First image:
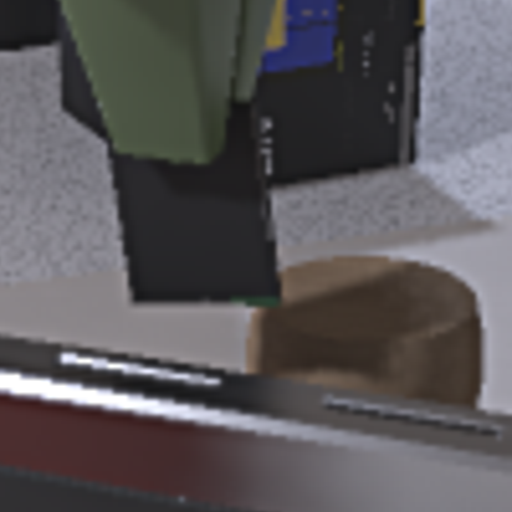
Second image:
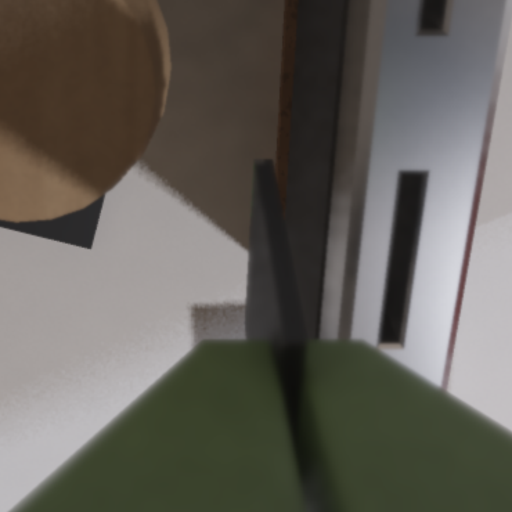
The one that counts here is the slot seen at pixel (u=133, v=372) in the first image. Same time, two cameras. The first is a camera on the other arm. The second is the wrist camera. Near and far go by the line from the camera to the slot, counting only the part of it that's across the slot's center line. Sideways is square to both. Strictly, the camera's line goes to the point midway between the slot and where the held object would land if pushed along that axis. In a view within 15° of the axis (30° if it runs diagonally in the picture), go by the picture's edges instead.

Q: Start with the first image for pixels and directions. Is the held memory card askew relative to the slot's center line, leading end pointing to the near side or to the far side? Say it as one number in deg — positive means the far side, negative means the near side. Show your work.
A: If it were straight, the held memory card would be seen about 66° from end-on
It's seen about 69° from end-on
Its tail end leans 69 - 66 = 3° to the far side, so its leading end points to the near side
=> -3

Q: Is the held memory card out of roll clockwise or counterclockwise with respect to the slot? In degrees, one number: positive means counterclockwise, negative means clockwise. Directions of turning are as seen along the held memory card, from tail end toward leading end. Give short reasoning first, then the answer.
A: Across its leading end, its midline runs from [134, 303] to [281, 303]
Matched to the slot, that would run from [134, 303] to [281, 303]
So it's rolled about 0°
=> 0

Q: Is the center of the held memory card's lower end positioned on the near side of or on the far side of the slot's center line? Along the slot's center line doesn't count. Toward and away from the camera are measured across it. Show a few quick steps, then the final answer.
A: The first image: leading end at [206, 303], slot at [133, 372]
The second image: leading end at [257, 245], slot at [401, 264]
Let g be the gap along the axis, d the offset away from the first image's camera, and s the offset to the right in the first image
s ≈ 10.9 mm
In the first image it looks 10.4 mm out along the axis: 0.9 g + 0.43 d - 0.01 s = 10.4
In the second image it looks -14.3 mm across the axis (right is positive): -0.99 d + 0.15 s = -14.3
Solving: g = 4.0 mm, d = 16.1 mm
=> Far side
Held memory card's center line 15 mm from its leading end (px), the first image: [193, 212]
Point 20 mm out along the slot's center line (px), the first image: [133, 247]
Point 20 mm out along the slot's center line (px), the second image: [443, 349]
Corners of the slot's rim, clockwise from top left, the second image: [402, 174], [424, 174], [400, 345], [380, 345]
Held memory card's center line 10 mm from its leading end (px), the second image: [264, 296]
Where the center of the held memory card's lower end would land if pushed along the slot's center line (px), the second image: [254, 231]
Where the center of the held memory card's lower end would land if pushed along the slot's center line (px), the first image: [206, 327]
